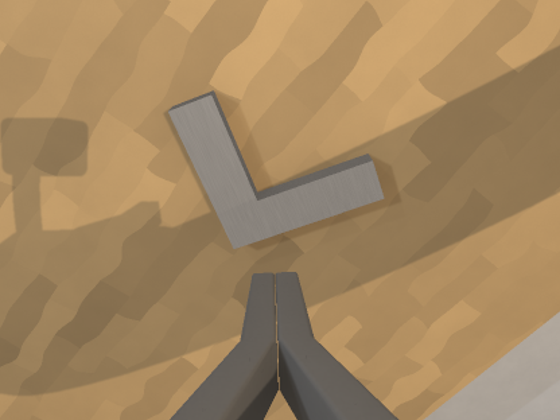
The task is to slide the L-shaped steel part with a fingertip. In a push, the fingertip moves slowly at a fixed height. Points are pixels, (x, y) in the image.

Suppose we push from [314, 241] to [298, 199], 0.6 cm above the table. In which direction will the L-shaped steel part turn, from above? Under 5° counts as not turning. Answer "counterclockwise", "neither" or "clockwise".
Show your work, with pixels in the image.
In the image, it goes mostly up.
The center of mass is at [266, 183].
The push's line passes right of the center of mass.
Pushing up, right of the center of mass, turns it counterclockwise.
Answer: counterclockwise
